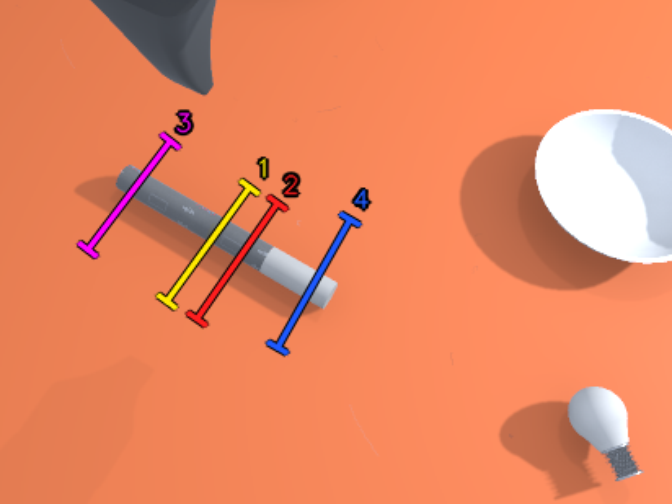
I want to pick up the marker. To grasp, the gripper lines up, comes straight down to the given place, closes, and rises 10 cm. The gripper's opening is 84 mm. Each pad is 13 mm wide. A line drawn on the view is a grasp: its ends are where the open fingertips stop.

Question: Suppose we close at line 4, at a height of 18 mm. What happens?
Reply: The fingers miss it, and close on air.
